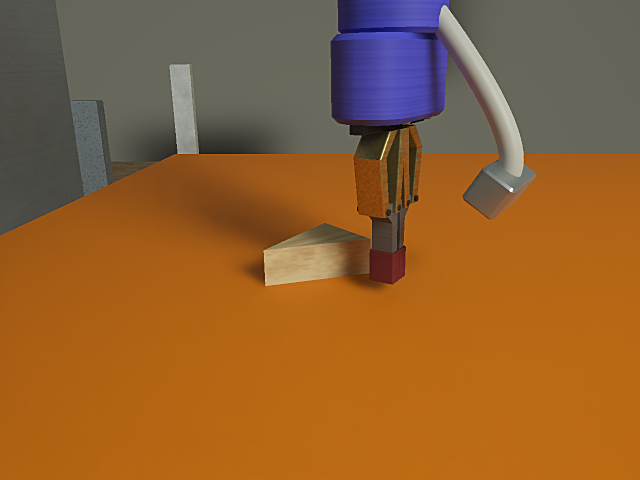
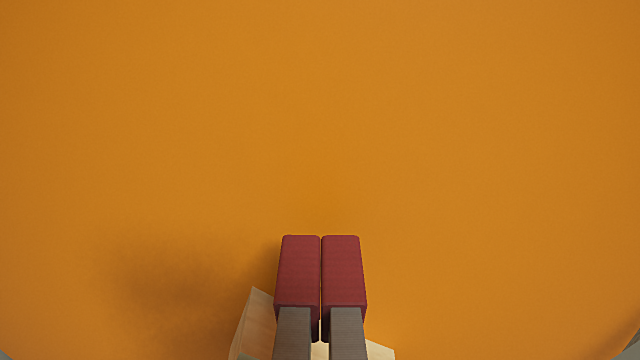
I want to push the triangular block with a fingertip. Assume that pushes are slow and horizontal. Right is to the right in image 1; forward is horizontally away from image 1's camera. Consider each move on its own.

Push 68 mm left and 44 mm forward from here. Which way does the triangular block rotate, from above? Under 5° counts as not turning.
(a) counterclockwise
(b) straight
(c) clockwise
c

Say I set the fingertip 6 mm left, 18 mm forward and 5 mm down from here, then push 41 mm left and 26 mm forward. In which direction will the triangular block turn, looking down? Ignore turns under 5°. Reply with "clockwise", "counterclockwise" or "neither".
counterclockwise

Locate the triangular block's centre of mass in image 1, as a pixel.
[321, 253]
